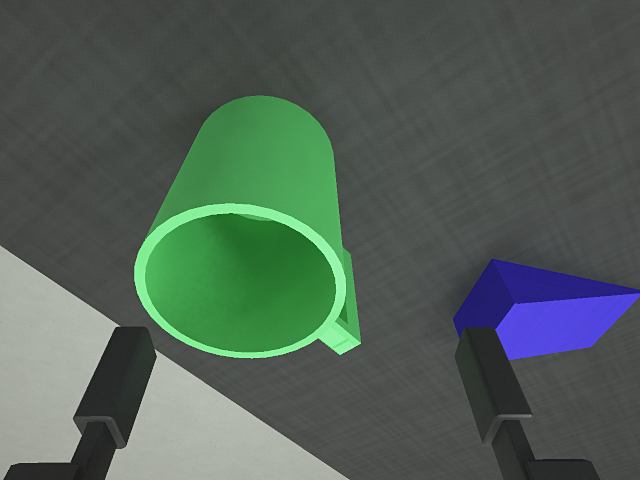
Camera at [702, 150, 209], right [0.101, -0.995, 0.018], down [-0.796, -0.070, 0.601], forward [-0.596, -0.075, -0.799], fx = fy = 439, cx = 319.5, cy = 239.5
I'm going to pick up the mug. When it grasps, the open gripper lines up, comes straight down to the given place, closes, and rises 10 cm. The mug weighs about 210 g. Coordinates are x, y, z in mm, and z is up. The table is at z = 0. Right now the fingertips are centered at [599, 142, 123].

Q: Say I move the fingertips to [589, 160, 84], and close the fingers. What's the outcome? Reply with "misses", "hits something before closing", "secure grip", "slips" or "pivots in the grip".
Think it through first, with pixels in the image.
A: Open fingertips: [136, 277] and [377, 279]
Their height above the table: 84 mm
Way in: clear.
The fingers overlap it by 12 mm from their tips.
Width at the pads: 71 mm
Once gripped, the pads press on it head-on.
Weight: about 210 g
Center of mass: [266, 216], 4 mm horizontally from the middle of where it's gripped
The pads can hold that.
Answer: secure grip
